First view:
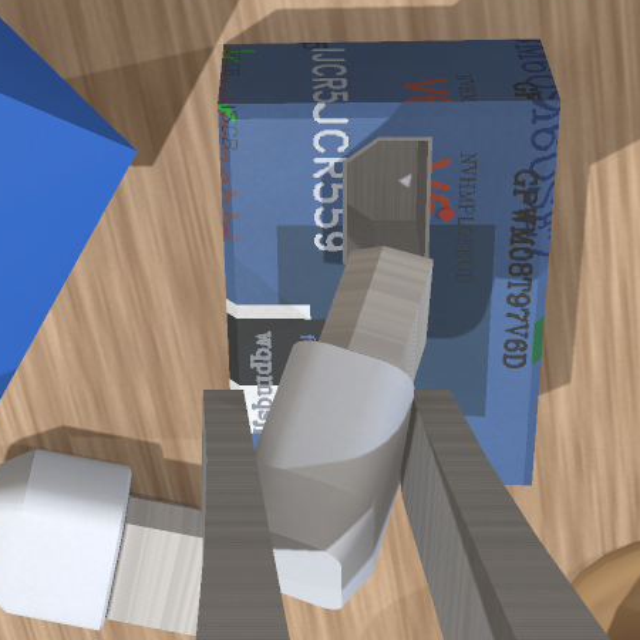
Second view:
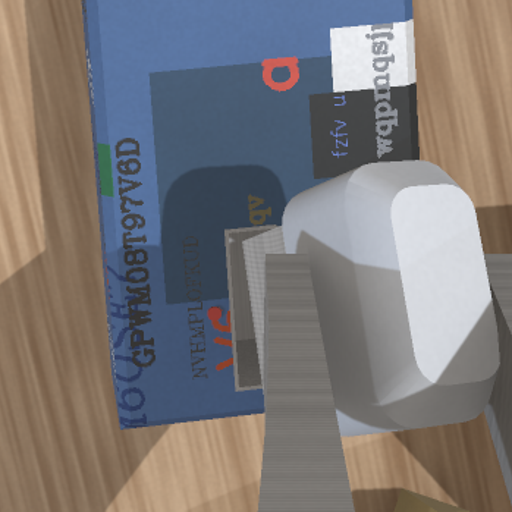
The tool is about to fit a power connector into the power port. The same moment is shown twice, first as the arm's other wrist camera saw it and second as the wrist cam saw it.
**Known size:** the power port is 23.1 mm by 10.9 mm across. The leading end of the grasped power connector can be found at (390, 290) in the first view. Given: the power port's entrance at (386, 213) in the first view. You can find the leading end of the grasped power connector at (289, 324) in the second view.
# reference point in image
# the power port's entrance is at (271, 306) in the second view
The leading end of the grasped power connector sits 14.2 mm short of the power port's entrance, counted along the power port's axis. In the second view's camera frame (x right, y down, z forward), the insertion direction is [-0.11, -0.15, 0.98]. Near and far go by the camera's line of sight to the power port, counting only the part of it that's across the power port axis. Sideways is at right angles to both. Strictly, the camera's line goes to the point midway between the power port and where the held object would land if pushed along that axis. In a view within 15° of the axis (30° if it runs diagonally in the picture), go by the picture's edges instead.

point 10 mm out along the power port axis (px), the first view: (390, 252)
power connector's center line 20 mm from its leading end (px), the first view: (345, 425)
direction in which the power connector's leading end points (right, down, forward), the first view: [0.38, -0.78, 0.50]
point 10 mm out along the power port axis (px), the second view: (283, 334)
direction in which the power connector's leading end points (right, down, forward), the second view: [-0.38, 0.33, 0.86]
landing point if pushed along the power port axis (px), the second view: (271, 286)
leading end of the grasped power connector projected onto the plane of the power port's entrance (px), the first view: (384, 231)
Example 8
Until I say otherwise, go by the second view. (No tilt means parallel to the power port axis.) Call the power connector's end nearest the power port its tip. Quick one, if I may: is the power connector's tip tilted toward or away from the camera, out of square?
Away
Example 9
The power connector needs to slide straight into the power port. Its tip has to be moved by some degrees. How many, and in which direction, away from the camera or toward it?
19.6 degrees, toward the camera.
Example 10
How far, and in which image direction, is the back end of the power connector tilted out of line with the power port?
26.6° to the right
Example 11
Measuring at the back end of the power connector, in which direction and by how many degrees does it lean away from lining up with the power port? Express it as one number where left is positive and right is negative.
-26.6°
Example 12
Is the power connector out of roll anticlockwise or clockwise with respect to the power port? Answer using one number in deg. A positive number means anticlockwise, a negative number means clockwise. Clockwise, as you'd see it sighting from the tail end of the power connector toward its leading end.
-3.5
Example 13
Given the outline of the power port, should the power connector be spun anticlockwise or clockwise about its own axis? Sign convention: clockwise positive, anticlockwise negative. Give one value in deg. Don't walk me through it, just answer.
-3.5
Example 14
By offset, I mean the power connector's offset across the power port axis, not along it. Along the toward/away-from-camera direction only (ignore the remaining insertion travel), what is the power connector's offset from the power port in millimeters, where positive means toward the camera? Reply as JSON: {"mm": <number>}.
{"mm": 2.8}
